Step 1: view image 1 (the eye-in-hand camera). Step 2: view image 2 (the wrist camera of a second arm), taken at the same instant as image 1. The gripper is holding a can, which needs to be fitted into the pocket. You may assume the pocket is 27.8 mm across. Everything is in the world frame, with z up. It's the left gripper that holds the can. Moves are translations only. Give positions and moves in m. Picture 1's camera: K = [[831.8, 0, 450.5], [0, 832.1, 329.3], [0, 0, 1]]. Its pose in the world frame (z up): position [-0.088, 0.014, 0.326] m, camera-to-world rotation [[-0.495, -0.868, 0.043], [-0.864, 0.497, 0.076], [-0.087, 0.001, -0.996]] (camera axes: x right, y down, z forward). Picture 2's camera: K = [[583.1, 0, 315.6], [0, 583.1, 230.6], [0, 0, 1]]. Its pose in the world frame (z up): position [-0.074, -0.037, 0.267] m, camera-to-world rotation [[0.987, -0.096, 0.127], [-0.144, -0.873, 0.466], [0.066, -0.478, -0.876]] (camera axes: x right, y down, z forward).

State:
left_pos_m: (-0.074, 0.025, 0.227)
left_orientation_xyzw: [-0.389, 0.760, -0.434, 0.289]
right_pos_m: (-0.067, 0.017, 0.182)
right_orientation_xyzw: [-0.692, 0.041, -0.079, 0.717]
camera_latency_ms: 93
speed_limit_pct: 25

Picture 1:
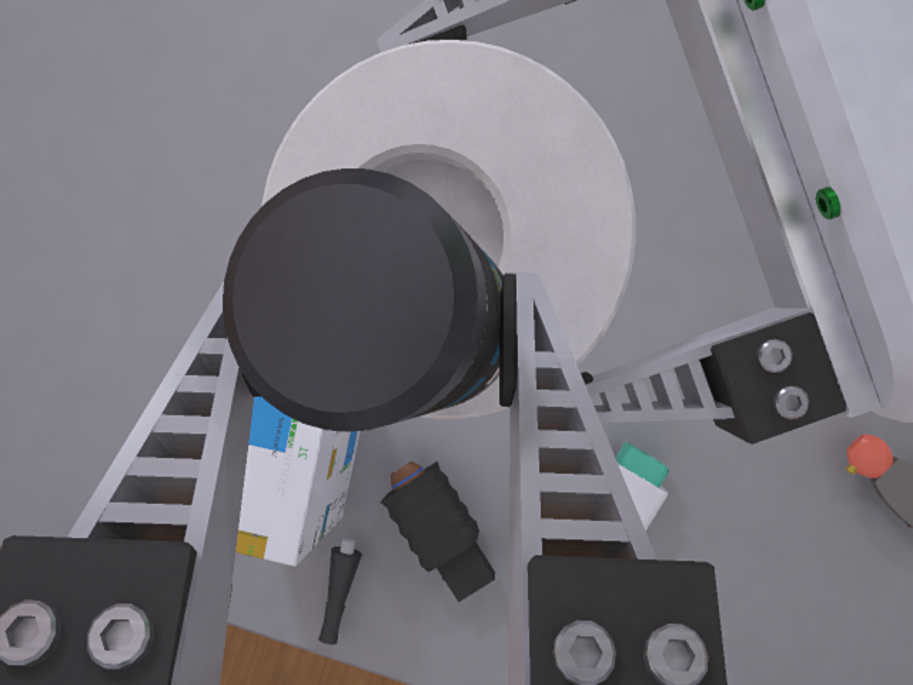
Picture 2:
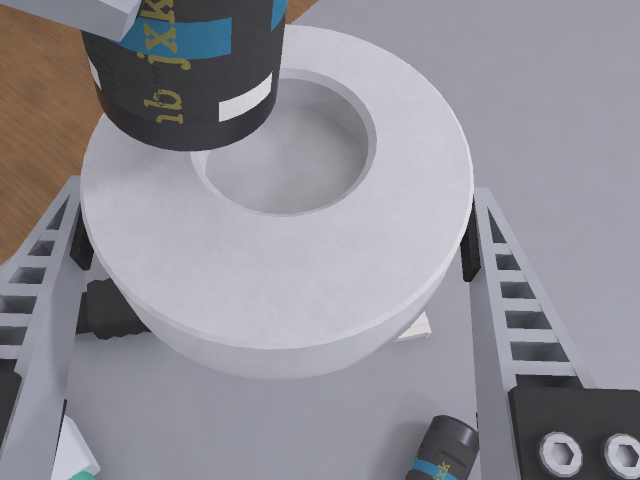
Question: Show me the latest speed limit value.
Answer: 25%

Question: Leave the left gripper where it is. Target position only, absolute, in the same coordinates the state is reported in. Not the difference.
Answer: (-0.074, 0.025, 0.227)
